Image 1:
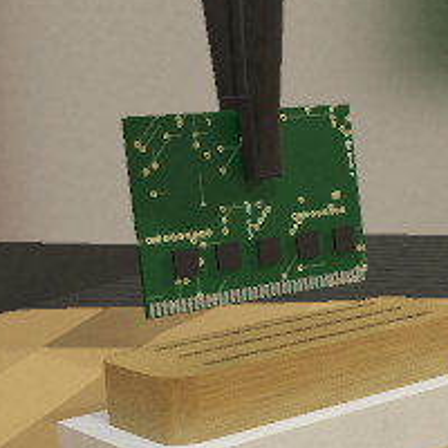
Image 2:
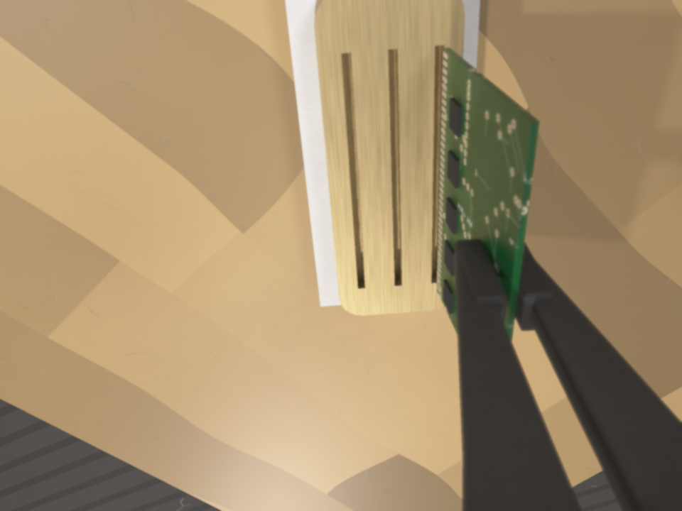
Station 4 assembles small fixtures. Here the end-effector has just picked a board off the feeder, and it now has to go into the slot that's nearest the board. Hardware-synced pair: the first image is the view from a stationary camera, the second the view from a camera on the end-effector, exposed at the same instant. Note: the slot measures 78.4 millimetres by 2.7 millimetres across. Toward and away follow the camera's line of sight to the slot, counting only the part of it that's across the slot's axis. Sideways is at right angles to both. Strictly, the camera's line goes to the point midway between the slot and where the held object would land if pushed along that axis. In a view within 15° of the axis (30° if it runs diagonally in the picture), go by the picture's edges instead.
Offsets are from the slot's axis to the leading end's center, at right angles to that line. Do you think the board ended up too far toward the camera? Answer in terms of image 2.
Yes

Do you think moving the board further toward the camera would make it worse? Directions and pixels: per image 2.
Yes

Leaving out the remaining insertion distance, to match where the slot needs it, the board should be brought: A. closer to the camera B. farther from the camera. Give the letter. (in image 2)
B

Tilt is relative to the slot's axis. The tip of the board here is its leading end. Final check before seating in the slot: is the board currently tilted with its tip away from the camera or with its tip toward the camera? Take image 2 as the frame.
It is tilted with its tip 3° toward the camera.

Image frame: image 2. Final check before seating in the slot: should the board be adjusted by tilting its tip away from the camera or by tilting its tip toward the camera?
It should be adjusted by tilting its tip 3° away from the camera.

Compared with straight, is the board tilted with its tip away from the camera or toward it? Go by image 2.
It's tilted with its tip toward the camera.

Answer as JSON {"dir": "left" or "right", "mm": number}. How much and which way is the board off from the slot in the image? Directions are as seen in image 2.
{"dir": "right", "mm": 1}

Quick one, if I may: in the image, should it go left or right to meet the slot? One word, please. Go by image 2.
left

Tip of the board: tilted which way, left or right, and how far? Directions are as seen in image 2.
5° to the left

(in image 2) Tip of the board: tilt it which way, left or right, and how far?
5° to the right

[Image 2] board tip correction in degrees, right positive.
5
